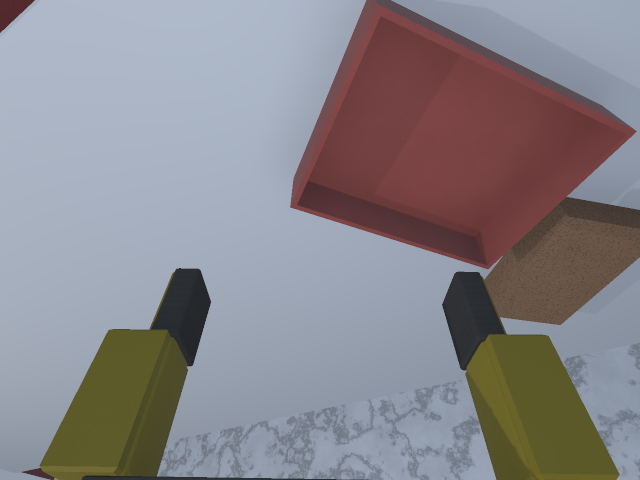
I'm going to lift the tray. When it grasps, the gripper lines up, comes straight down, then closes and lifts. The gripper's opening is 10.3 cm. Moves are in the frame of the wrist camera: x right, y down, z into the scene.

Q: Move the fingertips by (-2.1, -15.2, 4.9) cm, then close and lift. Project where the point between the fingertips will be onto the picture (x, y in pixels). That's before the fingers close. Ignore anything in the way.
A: (287, 6)

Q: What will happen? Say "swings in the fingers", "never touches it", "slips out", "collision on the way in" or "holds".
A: collision on the way in
